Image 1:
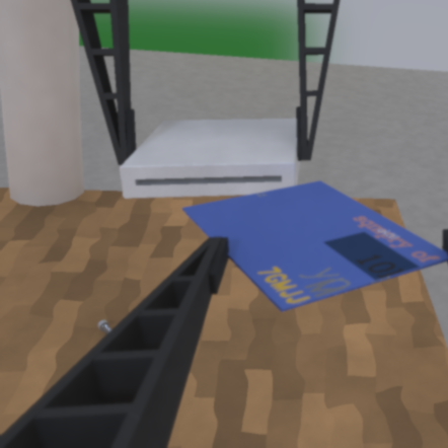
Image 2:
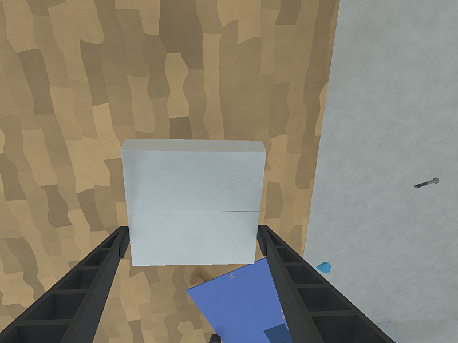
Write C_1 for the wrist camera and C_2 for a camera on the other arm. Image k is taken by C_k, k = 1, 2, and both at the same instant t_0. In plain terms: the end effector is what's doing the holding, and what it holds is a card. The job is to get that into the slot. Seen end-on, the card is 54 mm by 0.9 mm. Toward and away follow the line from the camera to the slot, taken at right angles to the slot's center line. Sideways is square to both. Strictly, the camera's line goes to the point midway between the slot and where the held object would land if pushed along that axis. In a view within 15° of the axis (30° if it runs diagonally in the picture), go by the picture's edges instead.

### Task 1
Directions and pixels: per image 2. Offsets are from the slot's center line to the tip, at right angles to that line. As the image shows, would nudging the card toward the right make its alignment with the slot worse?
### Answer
Yes

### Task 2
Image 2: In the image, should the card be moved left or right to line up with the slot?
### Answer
Left

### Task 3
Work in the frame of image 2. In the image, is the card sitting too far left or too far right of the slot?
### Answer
Right

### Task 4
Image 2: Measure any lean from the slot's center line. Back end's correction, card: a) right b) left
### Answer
b

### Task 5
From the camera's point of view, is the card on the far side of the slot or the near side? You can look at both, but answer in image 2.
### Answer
The far side

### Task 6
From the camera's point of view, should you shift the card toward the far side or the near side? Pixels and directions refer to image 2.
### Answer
The near side

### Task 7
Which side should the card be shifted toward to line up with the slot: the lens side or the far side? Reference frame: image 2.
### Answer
the lens side
